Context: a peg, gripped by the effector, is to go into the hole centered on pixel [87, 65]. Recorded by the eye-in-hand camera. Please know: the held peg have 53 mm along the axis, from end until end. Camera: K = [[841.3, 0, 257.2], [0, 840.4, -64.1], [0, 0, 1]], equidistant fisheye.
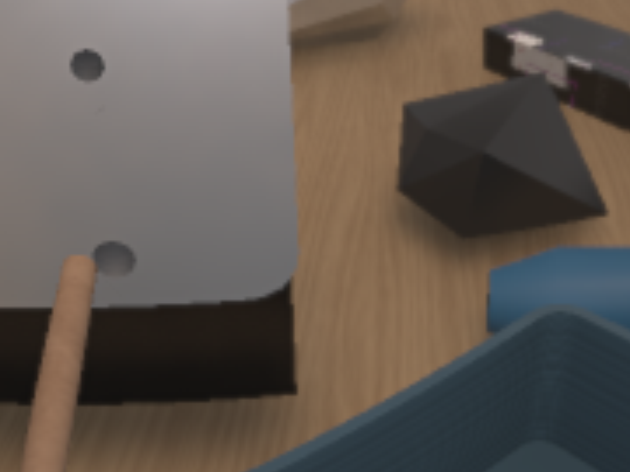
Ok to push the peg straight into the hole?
Not yet. Swing the peg's back end 8 deg towards the camera, pivoting on its tip. Move the peg 6 mm left and 16 mm towards the camera. Then slide it straight in.
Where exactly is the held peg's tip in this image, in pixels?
(79, 268)
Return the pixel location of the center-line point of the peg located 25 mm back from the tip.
(49, 431)
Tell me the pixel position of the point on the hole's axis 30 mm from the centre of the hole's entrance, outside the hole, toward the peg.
(50, 163)
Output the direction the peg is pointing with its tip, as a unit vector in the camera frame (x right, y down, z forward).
[-0.05, -0.32, 0.95]
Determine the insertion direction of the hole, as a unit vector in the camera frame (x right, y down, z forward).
[-0.06, -0.19, 0.98]
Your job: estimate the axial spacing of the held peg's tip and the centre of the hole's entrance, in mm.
24 mm
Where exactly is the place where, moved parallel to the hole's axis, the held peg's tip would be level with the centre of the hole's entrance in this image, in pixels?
(101, 177)
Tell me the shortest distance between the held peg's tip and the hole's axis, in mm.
17 mm
